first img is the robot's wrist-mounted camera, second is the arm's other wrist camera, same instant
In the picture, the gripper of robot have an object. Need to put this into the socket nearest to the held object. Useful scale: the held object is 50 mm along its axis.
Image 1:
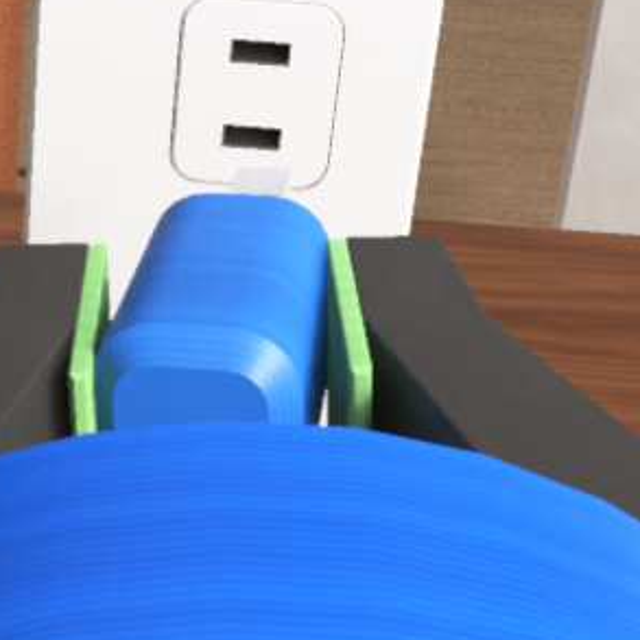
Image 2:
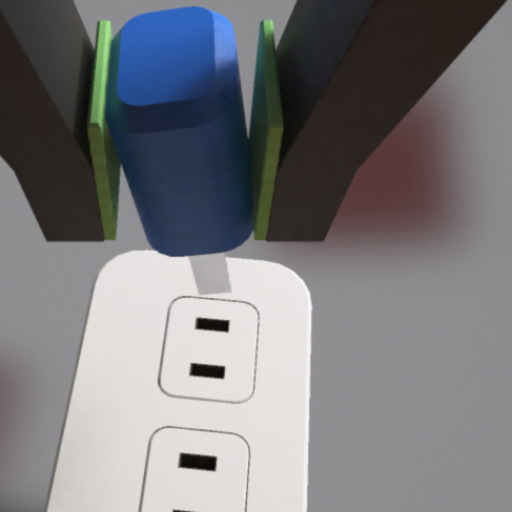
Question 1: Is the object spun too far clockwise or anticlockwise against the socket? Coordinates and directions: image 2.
anticlockwise
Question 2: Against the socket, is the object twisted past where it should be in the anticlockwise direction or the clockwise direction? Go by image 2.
anticlockwise
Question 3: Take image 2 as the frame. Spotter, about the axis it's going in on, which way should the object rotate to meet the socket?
Clockwise
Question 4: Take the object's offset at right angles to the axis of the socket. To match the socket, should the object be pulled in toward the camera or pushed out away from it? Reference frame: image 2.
Pushed out
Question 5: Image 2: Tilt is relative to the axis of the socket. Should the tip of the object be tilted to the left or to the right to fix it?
The tip should be tilted to the left.
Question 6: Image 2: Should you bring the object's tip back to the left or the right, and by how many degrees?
The left, 10°
